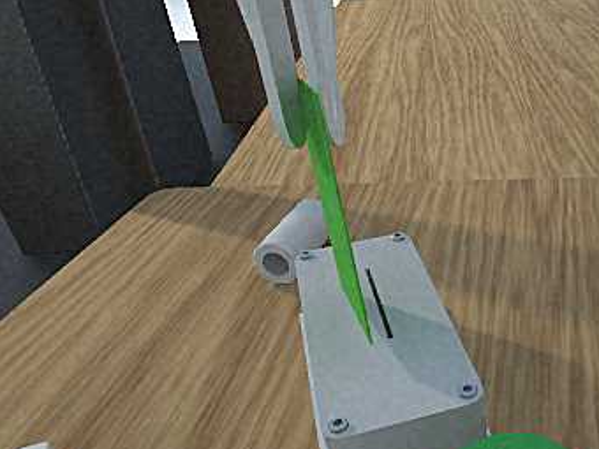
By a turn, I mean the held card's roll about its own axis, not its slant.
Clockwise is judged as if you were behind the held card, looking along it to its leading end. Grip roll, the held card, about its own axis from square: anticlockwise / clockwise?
Anticlockwise
